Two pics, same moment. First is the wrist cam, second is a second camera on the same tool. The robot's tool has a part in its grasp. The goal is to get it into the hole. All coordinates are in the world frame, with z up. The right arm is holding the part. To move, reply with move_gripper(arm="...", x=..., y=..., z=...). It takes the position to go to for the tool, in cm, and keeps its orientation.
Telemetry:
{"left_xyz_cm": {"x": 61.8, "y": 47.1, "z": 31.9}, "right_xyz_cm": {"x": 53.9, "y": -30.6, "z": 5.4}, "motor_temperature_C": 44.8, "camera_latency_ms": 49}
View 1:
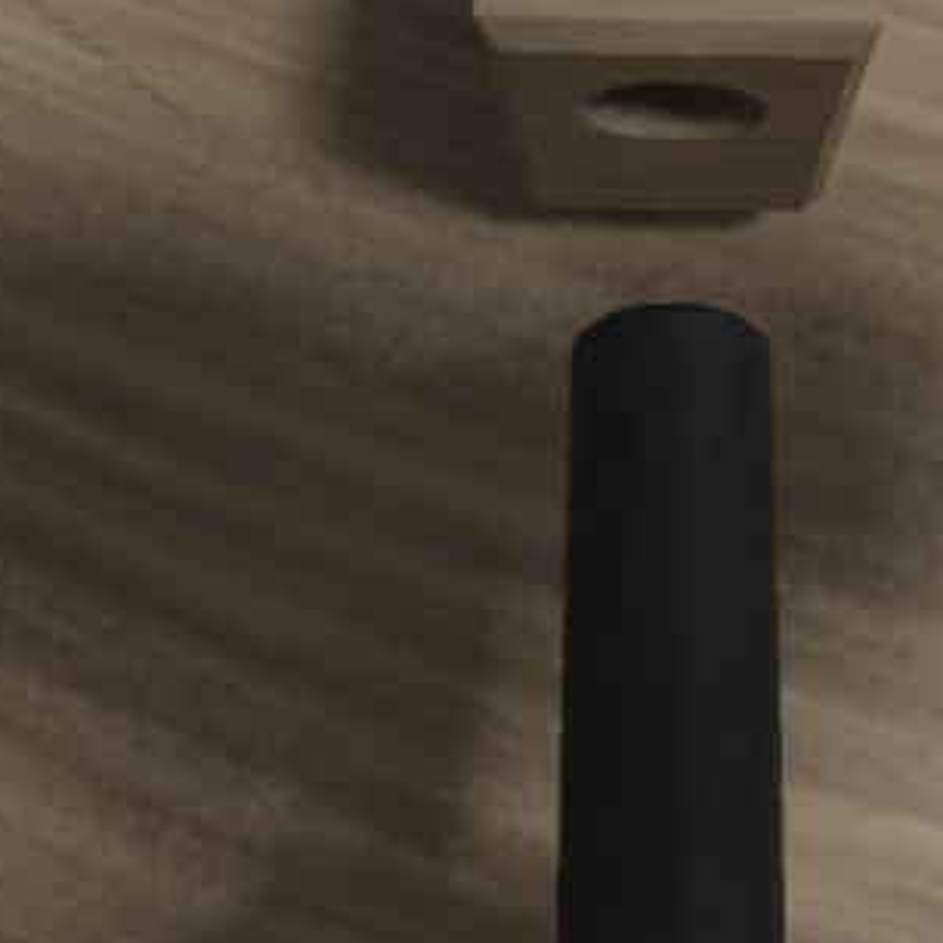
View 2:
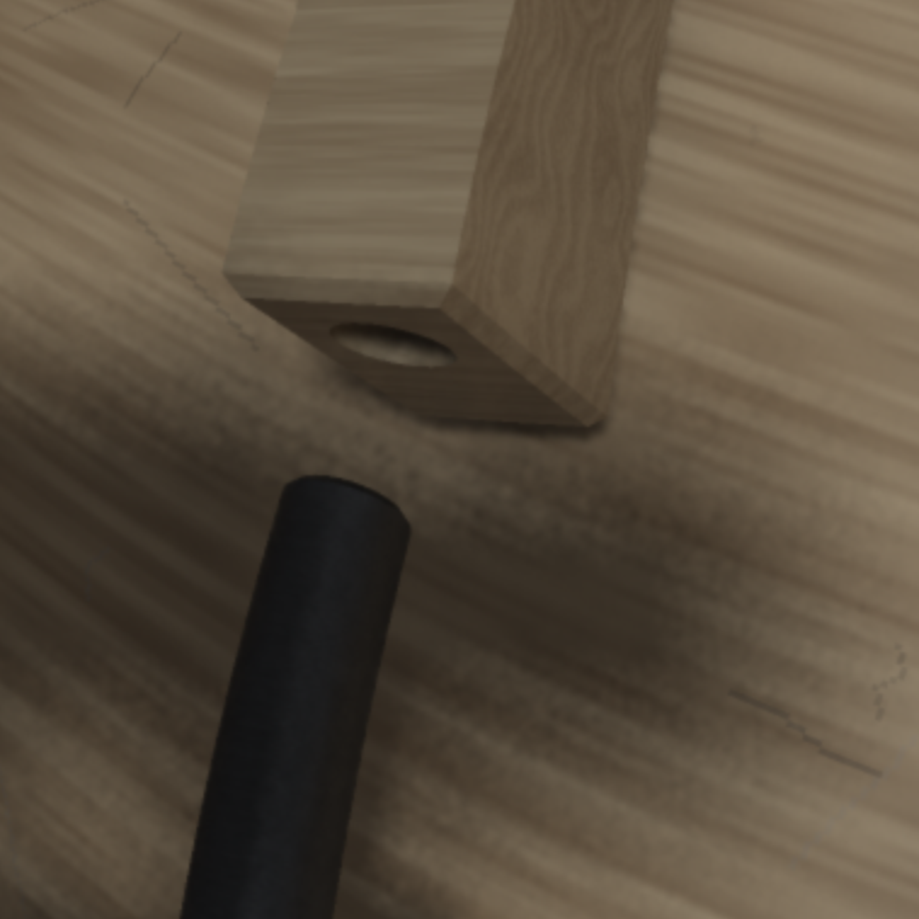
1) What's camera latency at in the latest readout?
49 ms
